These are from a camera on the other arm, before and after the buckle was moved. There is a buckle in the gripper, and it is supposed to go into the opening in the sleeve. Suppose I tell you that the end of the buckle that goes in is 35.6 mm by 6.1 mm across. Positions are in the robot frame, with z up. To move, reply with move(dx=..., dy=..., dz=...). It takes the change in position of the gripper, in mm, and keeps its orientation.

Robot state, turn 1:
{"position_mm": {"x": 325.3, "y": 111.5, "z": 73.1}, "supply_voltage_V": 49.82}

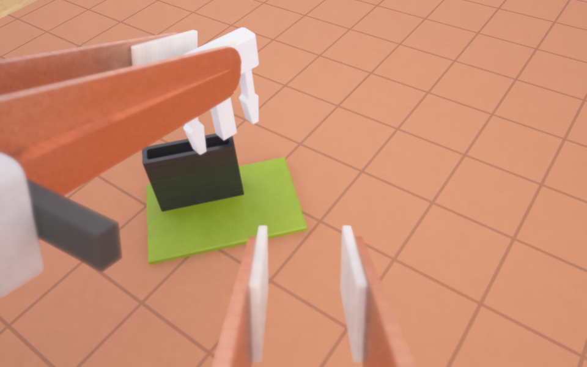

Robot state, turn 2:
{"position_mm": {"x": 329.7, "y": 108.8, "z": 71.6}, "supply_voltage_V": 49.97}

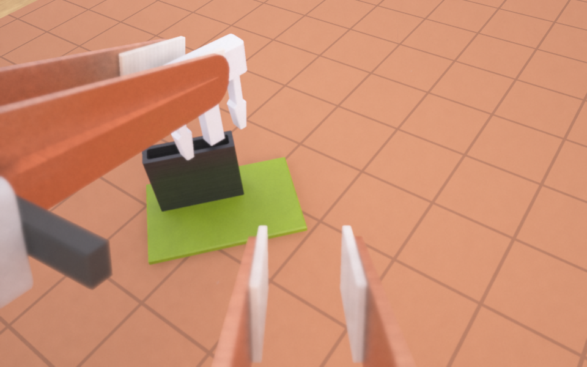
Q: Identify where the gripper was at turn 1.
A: {"x": 325.3, "y": 111.5, "z": 73.1}
